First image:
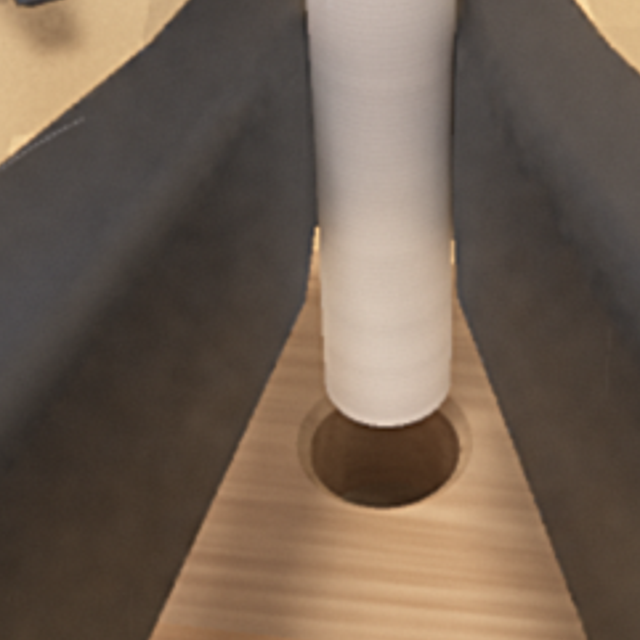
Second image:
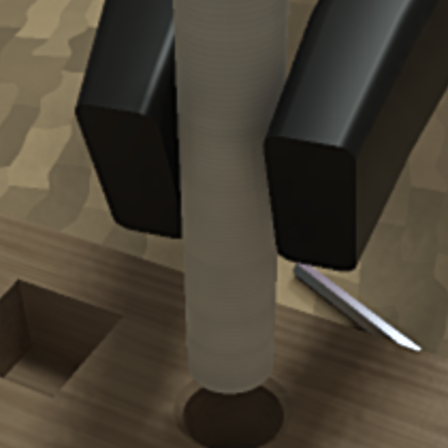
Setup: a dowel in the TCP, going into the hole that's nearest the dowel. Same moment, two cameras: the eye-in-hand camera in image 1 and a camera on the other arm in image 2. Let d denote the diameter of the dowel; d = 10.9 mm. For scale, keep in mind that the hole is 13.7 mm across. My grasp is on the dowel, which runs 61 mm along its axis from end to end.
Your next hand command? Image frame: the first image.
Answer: It's lined up and straight, so guide it straight in.
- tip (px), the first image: (388, 378)
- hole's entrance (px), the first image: (384, 441)
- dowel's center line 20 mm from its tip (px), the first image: (385, 208)
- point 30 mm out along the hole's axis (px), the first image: (380, 192)
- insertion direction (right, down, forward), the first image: [-0.02, 0.78, 0.63]
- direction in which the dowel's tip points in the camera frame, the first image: [-0.02, 0.78, 0.63]
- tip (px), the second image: (230, 363)
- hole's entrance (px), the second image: (233, 409)
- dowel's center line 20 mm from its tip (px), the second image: (230, 233)
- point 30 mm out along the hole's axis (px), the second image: (233, 222)
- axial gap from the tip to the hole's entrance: 8.3 mm
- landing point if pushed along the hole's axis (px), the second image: (230, 408)
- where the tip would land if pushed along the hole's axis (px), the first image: (389, 441)
